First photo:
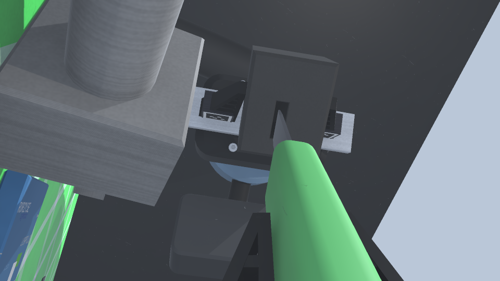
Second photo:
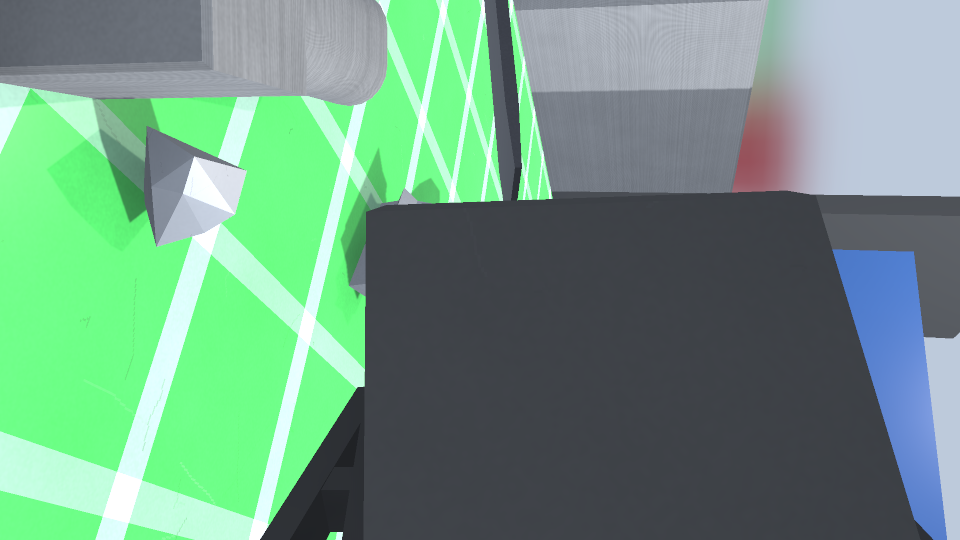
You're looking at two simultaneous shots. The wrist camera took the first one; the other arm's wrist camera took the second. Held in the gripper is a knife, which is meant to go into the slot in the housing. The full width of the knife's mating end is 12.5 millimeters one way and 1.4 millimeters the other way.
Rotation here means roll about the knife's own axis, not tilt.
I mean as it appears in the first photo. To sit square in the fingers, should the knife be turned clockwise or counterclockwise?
Counterclockwise

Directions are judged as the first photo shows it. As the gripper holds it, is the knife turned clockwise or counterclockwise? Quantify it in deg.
Clockwise, 9°

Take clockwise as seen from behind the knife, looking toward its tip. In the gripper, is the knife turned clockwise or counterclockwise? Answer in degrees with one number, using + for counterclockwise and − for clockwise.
-9

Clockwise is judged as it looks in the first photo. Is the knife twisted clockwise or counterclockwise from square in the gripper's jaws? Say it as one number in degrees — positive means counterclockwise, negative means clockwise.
-9
